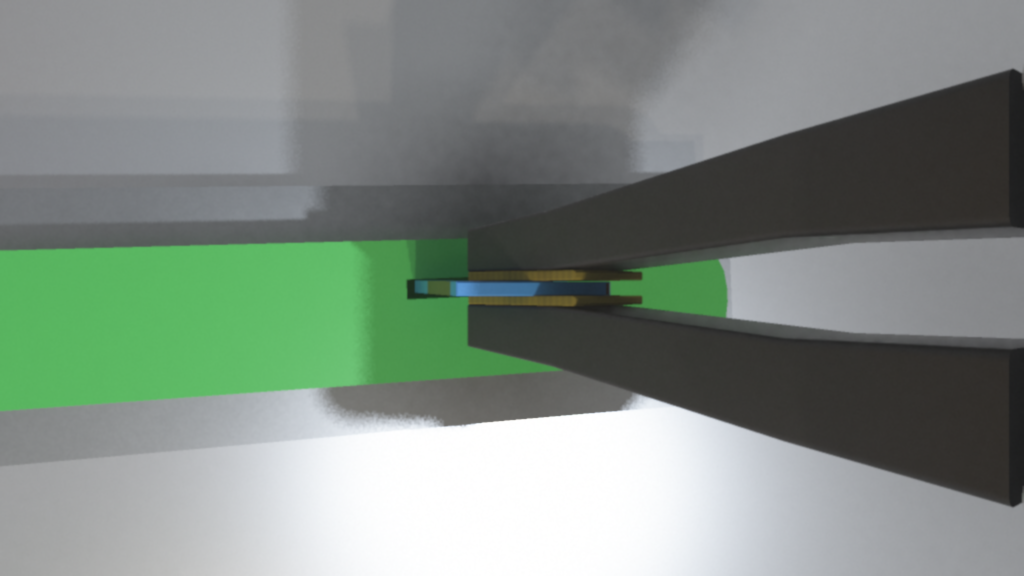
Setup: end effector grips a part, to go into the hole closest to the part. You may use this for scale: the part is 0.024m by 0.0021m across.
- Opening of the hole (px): (476, 286)
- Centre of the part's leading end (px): (480, 286)
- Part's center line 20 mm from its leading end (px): (512, 287)
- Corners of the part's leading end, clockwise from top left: (415, 280), (542, 280), (542, 292), (414, 292)
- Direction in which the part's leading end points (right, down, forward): [-0.29, -0.01, 0.96]
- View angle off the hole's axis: 15°
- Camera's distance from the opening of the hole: 16.3 cm

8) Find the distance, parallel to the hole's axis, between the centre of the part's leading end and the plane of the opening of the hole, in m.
Hard to tell when looking along the axis: about 0.0000 to 0.0100 m. A side view would help.
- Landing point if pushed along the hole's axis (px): (480, 286)

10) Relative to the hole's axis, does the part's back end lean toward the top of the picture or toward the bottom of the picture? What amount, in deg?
Down, 1°

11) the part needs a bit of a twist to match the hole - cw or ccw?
ccw

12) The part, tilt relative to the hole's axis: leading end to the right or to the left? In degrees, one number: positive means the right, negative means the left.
0
